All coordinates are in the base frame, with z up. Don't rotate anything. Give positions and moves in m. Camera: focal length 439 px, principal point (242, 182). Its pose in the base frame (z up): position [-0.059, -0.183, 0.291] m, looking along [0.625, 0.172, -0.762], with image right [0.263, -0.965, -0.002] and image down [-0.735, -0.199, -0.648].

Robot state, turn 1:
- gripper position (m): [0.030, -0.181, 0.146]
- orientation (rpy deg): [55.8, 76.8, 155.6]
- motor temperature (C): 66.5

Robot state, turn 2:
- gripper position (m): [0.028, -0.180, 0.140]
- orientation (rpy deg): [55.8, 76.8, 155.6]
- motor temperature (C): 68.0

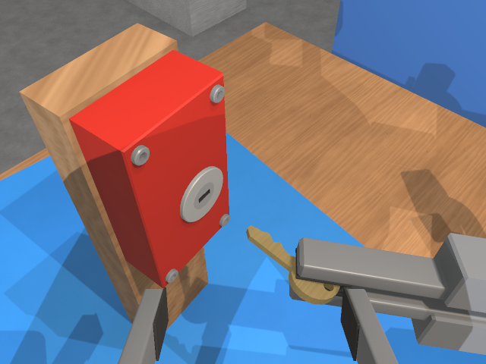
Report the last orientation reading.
[55.8, 76.8, 155.6]
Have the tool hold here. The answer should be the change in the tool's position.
[0.000, 0.000, 0.000]
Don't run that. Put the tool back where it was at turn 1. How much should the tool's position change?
[0.002, -0.001, 0.006]
